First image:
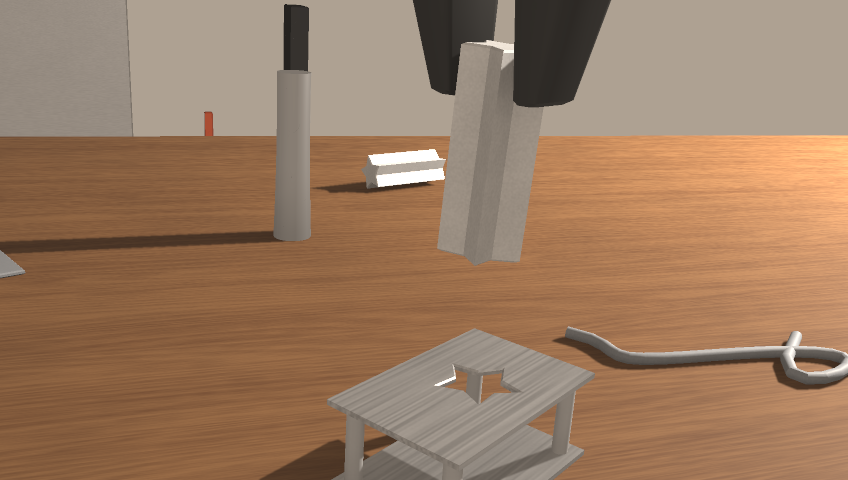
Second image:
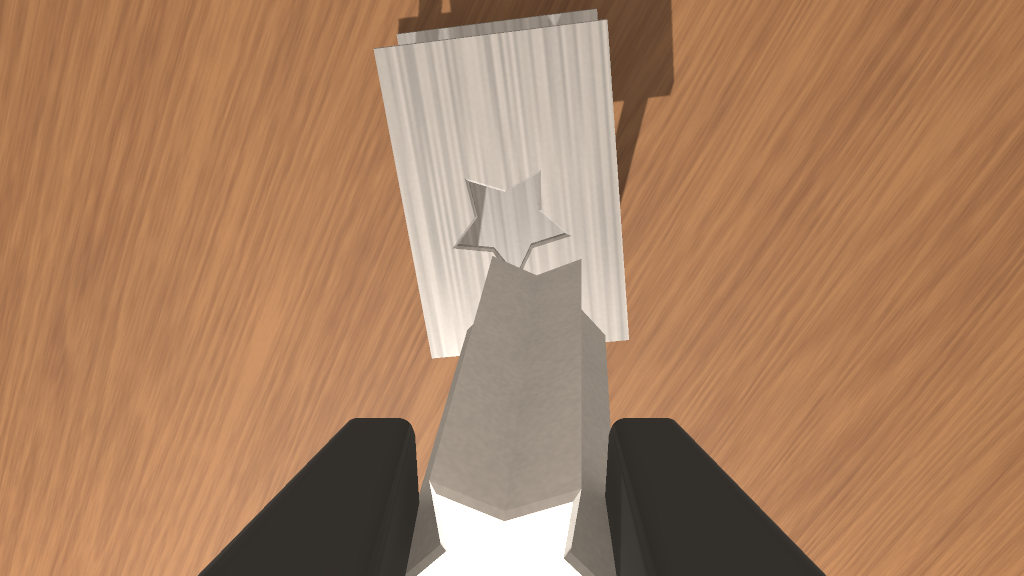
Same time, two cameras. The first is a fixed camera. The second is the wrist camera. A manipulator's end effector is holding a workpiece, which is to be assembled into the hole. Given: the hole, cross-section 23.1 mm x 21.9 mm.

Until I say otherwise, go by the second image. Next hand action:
Swing the workpiece's rear end 3.1° to the right, pivoting on its tip. Roll it 7.0° anticlockwise, as seen from its rear end. Move the workpiece 5.6 mm to the left and 1.7 mm nearer to the camera. Then slide it straight in.
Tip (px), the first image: [479, 252]
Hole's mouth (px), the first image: [478, 381]
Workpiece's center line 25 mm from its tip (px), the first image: [491, 164]
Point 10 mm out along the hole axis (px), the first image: [481, 349]
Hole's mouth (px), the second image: [509, 223]
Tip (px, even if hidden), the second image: [536, 310]
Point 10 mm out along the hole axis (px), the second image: [507, 240]
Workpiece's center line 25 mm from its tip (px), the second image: [526, 393]
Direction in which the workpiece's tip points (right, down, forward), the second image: [0.08, -0.42, 0.91]
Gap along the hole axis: 36.7 mm
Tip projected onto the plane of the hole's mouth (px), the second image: [536, 233]
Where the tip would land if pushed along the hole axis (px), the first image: [469, 372]
